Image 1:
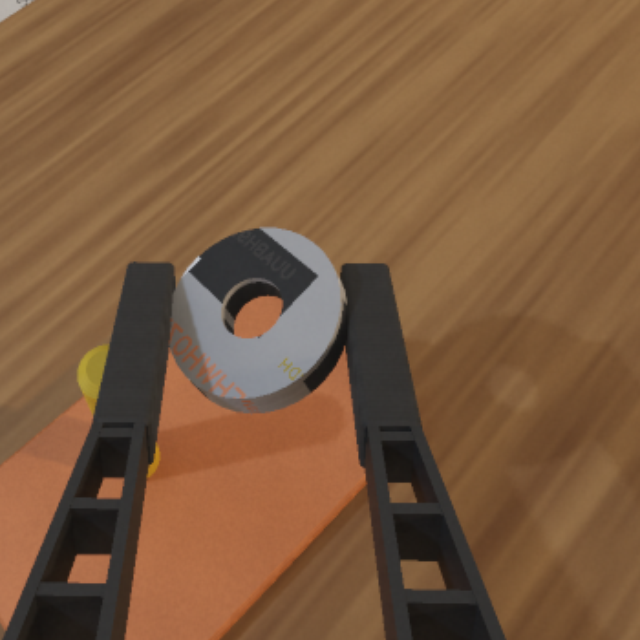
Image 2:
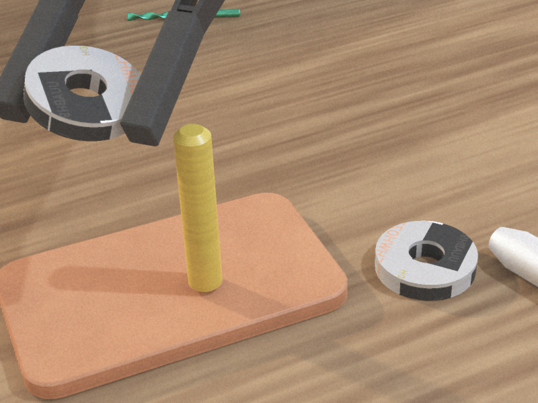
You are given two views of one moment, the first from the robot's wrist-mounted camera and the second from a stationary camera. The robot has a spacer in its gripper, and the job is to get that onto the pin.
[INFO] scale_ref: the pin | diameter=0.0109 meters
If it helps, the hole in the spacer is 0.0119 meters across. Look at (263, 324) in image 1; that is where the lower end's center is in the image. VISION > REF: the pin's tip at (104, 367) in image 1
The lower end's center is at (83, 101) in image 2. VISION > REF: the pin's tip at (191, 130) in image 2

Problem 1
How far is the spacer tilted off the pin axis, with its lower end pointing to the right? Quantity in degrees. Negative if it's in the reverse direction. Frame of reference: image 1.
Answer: 17
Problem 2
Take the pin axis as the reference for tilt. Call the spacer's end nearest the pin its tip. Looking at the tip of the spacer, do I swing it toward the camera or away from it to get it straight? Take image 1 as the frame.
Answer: Away
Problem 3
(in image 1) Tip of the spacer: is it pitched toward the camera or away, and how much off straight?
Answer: Toward, 7°
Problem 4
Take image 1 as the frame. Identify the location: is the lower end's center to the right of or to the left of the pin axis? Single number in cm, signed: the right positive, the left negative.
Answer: 3.11
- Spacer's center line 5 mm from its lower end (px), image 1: (255, 312)
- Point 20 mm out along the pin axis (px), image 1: (87, 323)
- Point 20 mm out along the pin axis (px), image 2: (185, 68)
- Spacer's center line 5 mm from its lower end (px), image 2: (85, 88)
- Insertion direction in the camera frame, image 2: [0.03, 0.81, 0.59]
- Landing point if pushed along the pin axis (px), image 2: (86, 123)
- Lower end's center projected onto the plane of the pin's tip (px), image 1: (263, 340)
